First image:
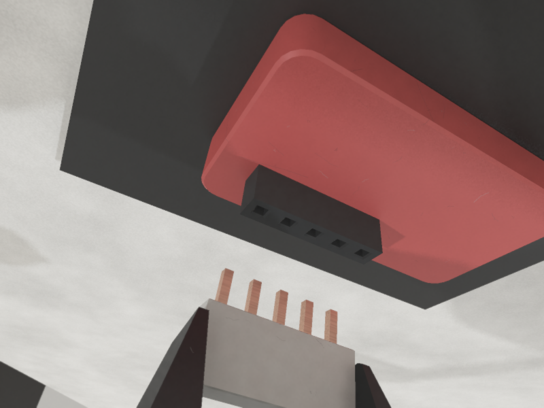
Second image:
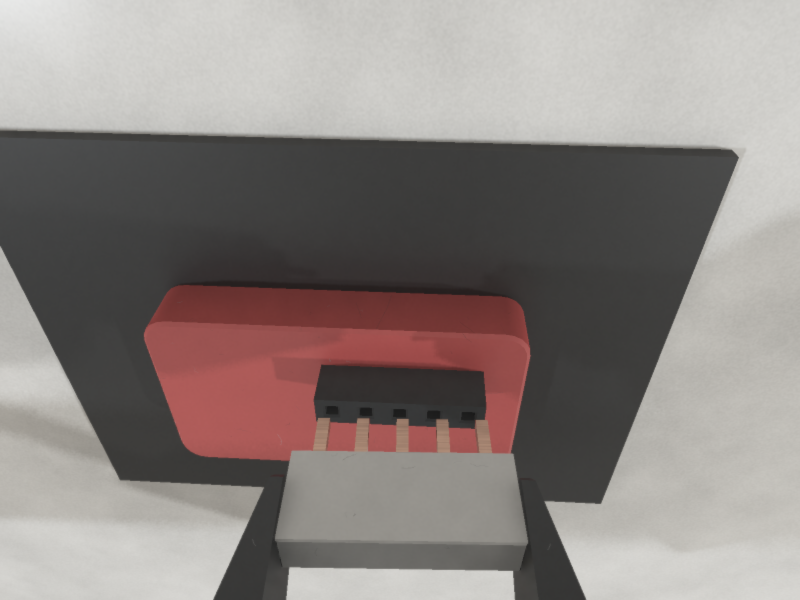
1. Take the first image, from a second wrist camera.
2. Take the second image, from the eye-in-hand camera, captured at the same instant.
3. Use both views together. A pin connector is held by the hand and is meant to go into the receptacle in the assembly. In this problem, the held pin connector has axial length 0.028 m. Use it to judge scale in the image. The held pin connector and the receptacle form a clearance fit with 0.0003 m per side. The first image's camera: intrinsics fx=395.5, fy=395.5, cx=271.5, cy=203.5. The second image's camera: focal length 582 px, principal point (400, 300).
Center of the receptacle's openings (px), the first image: (313, 234)
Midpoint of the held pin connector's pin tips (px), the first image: (282, 292)
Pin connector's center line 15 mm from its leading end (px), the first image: (275, 349)
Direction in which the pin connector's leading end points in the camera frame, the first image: [0.13, -0.77, 0.63]
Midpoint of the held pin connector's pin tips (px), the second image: (402, 422)
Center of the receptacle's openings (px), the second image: (399, 414)
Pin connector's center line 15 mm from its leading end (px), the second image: (401, 486)
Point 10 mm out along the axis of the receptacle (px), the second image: (397, 450)
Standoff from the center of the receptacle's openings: 12.3 mm
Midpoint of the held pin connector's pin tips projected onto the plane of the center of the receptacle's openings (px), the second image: (405, 378)
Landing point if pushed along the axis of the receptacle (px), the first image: (285, 252)
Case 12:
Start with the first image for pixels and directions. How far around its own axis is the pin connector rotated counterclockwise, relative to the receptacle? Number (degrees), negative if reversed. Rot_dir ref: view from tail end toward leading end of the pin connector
0
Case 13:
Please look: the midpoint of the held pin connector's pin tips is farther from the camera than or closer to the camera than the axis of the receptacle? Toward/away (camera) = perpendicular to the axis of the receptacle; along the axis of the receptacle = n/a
Farther
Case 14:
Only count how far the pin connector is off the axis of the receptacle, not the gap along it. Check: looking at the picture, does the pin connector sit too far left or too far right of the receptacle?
Too far left
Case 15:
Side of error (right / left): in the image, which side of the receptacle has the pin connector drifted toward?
Left
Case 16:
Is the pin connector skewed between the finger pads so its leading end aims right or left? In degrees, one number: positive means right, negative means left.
0
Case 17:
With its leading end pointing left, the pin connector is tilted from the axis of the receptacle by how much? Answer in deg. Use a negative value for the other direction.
-2
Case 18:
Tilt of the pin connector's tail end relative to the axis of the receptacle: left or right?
Left
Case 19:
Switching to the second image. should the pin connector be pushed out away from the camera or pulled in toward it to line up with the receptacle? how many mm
pushed out away from the camera, 12.4 mm
